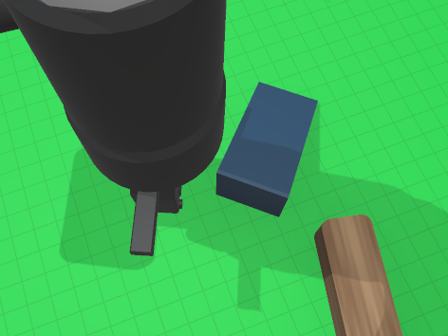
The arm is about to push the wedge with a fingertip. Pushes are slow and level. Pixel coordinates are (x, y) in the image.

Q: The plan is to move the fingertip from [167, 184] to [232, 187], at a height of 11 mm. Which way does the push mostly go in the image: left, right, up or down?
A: right

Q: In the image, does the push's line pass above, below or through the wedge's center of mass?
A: Below it

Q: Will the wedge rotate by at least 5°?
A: Yes.
